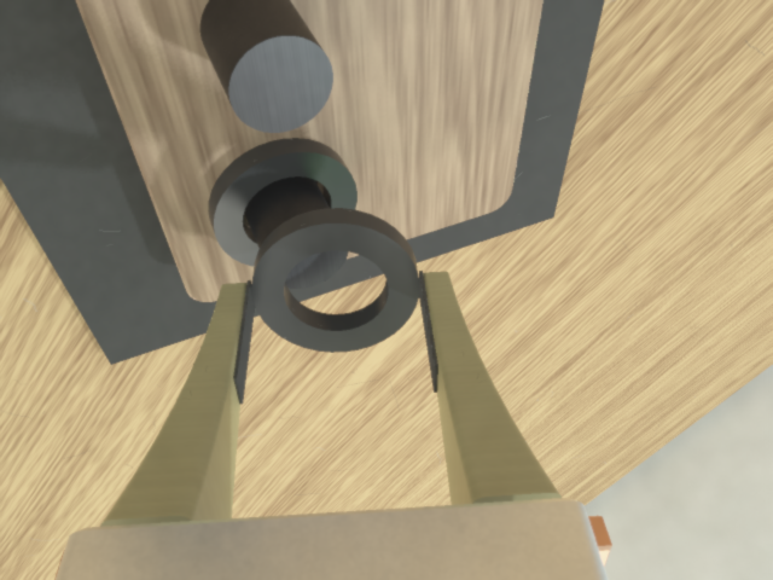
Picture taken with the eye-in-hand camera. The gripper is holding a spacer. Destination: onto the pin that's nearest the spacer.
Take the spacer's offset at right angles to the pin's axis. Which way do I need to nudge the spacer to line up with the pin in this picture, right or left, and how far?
Left, 4.3 mm
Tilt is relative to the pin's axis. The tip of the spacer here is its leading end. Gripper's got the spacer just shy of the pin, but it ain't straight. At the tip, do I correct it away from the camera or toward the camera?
Toward
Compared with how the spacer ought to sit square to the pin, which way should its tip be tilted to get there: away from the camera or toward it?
Toward it
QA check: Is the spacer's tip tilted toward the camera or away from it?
The tip is tilted 15° away from the camera.
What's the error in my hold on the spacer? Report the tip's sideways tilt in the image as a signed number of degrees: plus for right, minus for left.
16°
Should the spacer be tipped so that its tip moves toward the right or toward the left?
Its tip should move toward the left.
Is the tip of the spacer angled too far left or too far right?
Too far right
